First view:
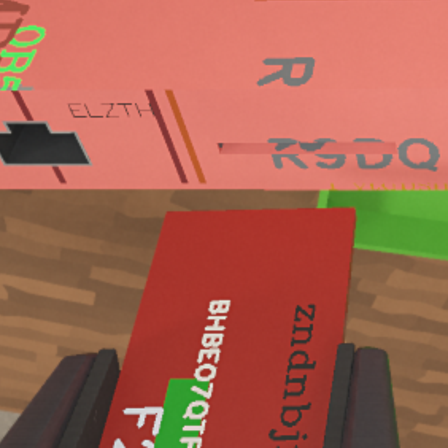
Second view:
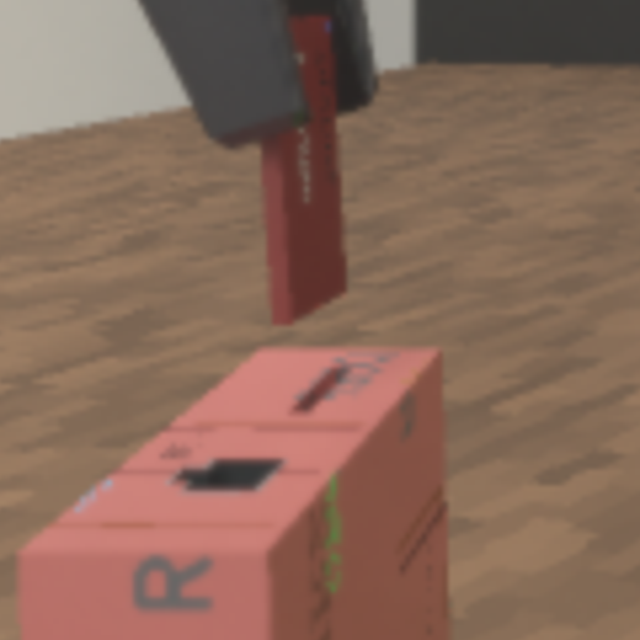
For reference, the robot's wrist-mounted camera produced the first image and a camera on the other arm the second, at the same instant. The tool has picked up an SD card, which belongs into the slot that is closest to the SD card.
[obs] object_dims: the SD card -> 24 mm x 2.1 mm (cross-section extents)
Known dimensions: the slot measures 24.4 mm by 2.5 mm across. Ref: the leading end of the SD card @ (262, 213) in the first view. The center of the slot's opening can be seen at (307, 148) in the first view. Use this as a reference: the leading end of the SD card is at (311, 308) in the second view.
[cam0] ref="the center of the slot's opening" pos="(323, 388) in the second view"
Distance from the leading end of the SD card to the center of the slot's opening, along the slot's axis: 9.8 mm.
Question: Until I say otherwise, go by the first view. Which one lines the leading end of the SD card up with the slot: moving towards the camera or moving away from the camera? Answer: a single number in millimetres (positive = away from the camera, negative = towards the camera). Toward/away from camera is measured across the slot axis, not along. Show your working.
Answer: The first view: leading end at (262, 213), slot at (307, 148)
The second view: leading end at (311, 308), slot at (323, 388)
Let g be the gap along the axis, d the offset away from the first view's camera, and s the offset to the right in the first view
s ≈ -4.0 mm
In the first view it looks 8.7 mm out along the axis: 0.82 g + 0.57 d + 0.01 s = 8.7
In the second view it looks -1.0 mm across the axis (right is positive): 0.87 d + 0.5 s = -1.0
Solving: g = 9.9 mm, d = 1.1 mm
=> -1.1
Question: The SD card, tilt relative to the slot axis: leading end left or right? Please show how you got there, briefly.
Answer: Leading end at (262, 213)
20 mm back along its center line: (232, 372)
If it were straight, that would be at (225, 376)
The difference has a component of 5.8 px right
At about 9.14 px/mm, that's 5.8 / 9.14 = 0.6 mm
Its back end leans asin(0.6 / 20) = 2° that way, so its leading end points left
=> left
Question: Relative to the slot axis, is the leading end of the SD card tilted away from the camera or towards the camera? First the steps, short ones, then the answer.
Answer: If it were straight, the SD card would be seen about 59° from end-on
It's seen about 56° from end-on
Its back end leans 59 - 56 = 3° towards the camera, so its leading end points away from the camera
=> away
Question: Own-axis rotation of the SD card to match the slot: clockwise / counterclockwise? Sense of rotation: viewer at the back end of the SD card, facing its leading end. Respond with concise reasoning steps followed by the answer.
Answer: Across its leading end, its midline runs from (168, 215) to (356, 211)
Matched to the slot, that would run from (168, 217) to (355, 209)
So it's rolled about 2° clockwise
=> counterclockwise
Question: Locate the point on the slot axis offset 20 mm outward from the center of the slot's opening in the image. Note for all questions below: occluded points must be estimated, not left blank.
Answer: (278, 291)
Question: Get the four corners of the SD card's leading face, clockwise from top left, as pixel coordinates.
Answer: (166, 210), (355, 206), (356, 216), (169, 220)
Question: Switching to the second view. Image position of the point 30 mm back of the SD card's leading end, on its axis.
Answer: (293, 37)
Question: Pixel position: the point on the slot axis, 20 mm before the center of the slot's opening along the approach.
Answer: (317, 211)
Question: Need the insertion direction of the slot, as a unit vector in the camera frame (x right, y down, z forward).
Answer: [0.02, 1.00, 0.05]
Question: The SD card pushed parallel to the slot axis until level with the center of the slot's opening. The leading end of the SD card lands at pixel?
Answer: (314, 396)
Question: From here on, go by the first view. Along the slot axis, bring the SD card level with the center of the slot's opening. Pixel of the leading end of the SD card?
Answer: (276, 148)
